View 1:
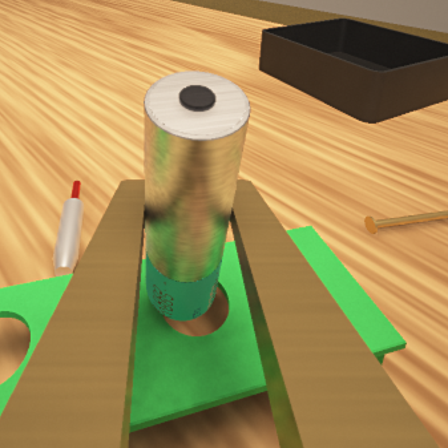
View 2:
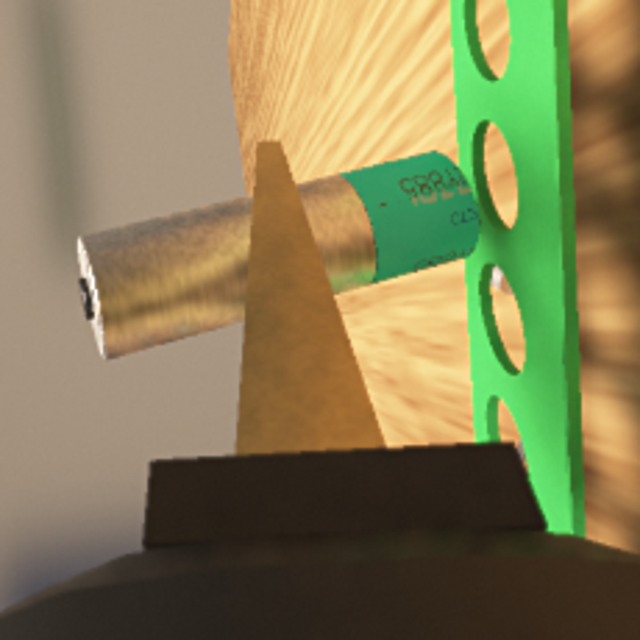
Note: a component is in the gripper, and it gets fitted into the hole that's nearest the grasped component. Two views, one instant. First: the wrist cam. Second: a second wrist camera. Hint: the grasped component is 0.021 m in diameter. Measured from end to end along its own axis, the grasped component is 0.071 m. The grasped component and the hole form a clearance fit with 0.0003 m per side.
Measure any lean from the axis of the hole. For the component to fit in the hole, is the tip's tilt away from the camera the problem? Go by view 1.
Yes

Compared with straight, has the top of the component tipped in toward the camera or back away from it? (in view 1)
It has tipped 14 degrees in toward the camera.

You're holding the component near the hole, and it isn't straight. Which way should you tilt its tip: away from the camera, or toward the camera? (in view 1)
toward

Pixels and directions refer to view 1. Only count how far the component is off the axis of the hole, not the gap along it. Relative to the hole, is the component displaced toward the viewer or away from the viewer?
Toward the viewer

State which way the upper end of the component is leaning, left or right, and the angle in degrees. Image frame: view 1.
Right, 2 degrees

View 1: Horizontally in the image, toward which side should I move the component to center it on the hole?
The right.
